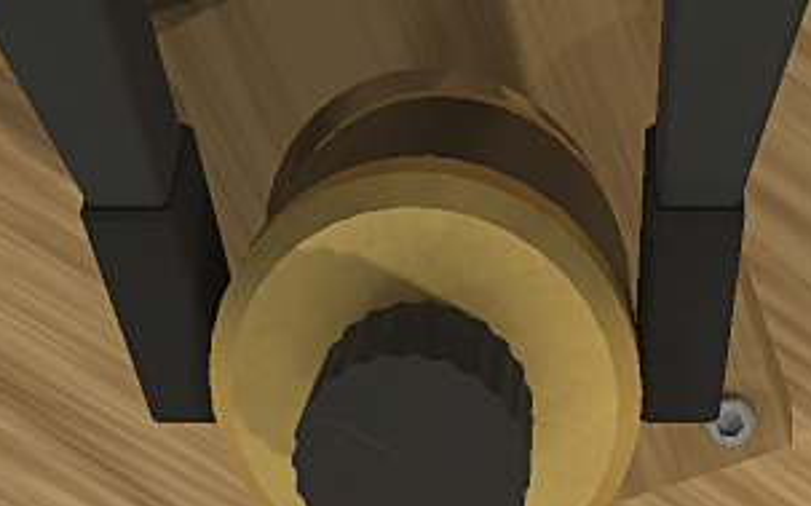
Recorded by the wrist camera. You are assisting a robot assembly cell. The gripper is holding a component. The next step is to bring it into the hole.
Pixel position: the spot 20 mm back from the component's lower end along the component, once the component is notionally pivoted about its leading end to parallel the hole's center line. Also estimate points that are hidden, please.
(414, 343)
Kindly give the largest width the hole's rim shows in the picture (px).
382
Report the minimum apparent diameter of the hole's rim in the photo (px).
345
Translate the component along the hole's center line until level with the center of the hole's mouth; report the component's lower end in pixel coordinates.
(467, 255)
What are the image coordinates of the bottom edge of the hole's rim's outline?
(450, 441)
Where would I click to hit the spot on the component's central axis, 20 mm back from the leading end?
(439, 344)
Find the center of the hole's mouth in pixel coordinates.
(441, 269)
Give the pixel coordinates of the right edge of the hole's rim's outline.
(621, 275)
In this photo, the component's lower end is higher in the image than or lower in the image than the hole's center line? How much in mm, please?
1.5 mm higher
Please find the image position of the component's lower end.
(454, 277)
